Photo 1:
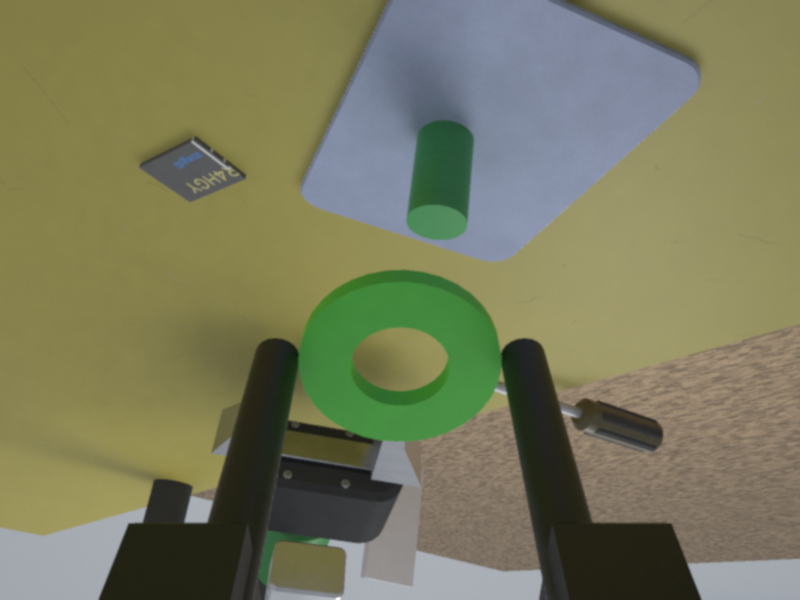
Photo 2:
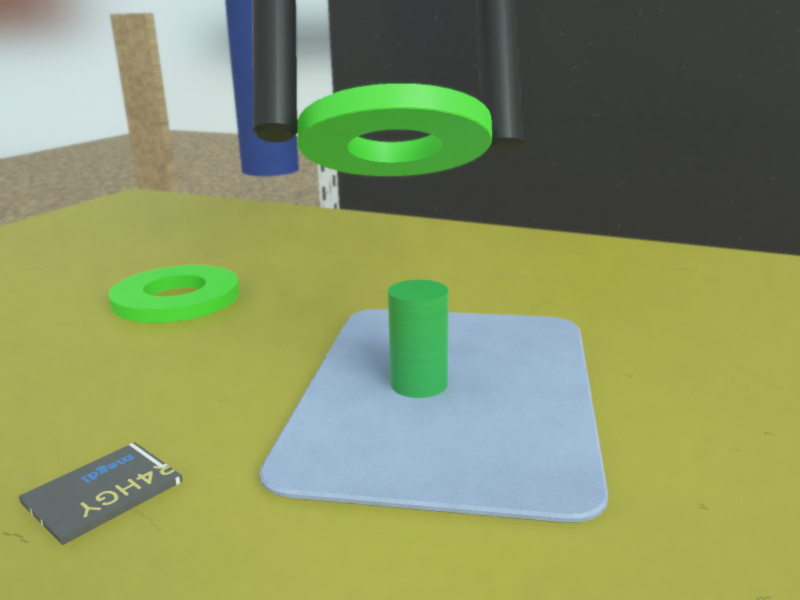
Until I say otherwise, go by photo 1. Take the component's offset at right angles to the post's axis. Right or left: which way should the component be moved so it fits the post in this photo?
right

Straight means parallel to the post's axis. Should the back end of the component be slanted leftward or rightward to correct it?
It should be slanted leftward.

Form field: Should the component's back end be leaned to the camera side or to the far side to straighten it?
The back end should be leaned 29.0° to the far side.
